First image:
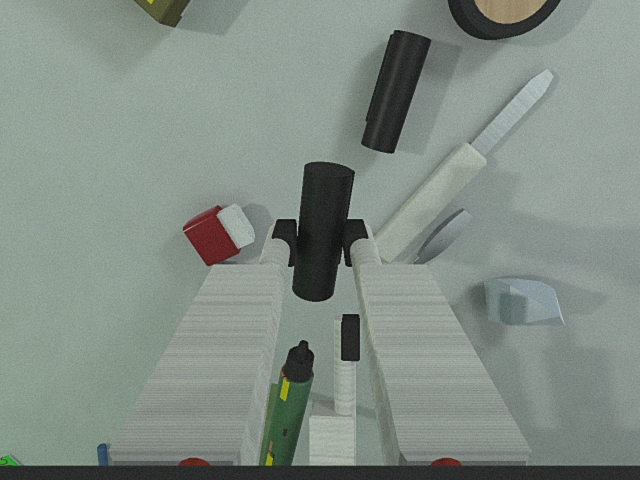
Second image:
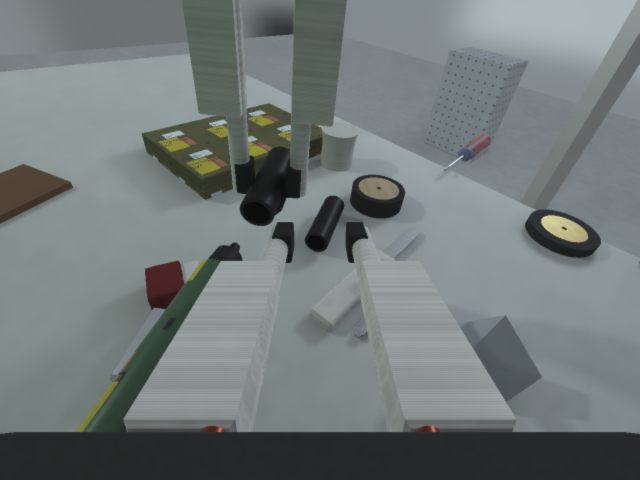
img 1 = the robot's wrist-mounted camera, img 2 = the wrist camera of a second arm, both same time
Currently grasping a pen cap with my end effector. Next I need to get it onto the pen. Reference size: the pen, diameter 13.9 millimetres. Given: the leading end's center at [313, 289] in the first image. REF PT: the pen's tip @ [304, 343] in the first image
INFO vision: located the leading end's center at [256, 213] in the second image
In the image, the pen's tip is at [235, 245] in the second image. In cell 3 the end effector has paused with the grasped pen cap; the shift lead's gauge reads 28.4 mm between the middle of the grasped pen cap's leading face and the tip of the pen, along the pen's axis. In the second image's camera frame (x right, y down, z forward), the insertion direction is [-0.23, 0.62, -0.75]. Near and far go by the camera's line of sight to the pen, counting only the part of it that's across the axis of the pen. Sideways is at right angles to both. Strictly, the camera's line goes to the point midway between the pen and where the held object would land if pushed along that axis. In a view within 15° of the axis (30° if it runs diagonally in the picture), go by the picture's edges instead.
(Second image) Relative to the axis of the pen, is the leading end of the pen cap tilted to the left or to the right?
Right

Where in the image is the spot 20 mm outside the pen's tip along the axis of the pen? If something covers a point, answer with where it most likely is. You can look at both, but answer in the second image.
[252, 220]

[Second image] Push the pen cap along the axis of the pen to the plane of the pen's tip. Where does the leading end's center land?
[233, 247]

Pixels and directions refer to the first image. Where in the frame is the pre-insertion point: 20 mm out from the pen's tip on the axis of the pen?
[312, 307]

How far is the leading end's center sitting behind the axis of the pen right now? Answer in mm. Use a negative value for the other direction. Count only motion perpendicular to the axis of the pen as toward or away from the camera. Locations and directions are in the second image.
+2

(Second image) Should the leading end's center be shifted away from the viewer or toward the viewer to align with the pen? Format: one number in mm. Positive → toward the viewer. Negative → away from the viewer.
+2

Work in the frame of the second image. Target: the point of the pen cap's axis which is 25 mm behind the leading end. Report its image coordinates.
[269, 186]

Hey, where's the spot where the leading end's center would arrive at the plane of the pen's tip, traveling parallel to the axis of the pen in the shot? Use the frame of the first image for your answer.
[301, 340]

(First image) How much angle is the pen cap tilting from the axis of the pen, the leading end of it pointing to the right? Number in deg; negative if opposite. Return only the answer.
+4

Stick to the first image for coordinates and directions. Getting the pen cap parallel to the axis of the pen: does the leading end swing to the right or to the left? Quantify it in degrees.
4° left

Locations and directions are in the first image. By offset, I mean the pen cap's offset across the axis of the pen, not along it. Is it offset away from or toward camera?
Away

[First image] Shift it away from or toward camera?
Toward

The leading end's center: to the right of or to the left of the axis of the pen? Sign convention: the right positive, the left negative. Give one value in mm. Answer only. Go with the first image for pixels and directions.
-1

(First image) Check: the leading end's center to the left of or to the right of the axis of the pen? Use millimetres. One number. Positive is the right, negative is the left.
-1
